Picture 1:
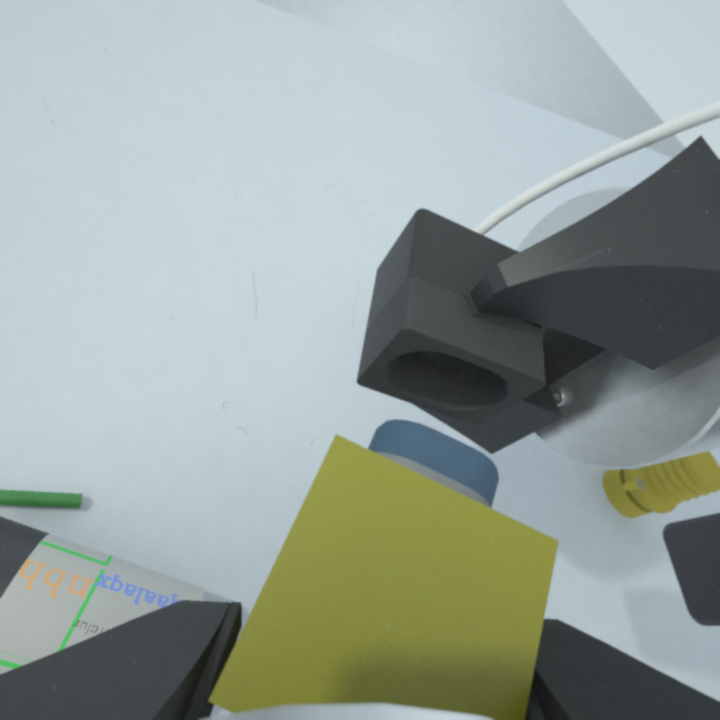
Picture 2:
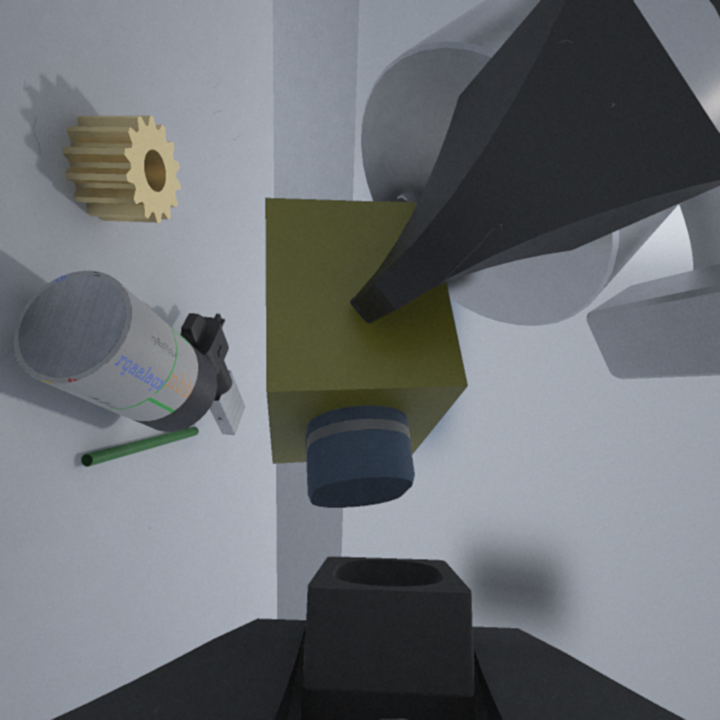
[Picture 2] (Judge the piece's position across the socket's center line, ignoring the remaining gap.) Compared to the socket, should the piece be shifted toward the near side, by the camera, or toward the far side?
Toward the far side, 2 mm.

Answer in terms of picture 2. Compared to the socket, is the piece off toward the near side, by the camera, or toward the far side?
Toward the near side, 2 mm.

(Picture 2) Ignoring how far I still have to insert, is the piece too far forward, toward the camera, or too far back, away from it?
It's too far forward.

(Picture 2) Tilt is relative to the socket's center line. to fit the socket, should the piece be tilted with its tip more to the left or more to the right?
left

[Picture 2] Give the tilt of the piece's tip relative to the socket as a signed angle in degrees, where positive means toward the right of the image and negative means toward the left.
+7°

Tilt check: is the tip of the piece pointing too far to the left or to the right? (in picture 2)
right

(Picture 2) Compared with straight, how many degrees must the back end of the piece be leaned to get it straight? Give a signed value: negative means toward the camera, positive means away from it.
-12°

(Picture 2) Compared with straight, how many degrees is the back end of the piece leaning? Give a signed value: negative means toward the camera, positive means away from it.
+12°

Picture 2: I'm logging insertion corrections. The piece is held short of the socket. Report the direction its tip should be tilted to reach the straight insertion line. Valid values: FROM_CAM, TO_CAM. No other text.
FROM_CAM

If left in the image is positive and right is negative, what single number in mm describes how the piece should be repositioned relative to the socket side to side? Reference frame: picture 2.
-5 mm

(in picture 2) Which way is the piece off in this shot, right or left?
It's off to the left.
